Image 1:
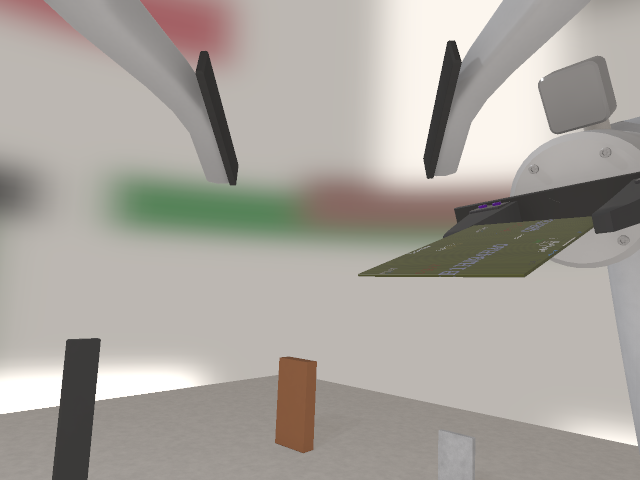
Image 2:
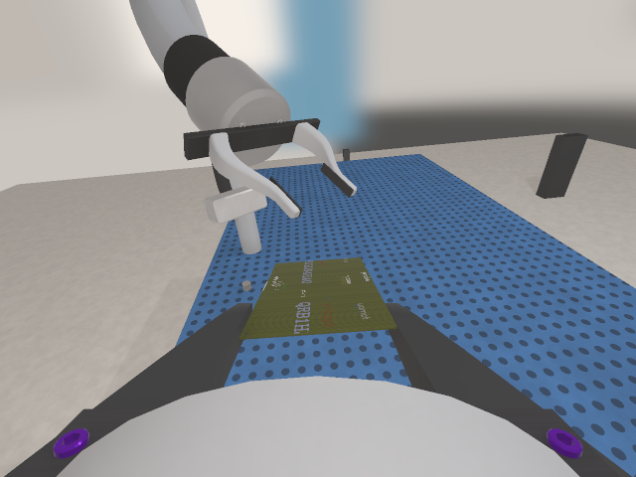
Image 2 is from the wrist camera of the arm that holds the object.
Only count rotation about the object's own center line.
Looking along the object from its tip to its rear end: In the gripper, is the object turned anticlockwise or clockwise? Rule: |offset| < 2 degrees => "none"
Clockwise
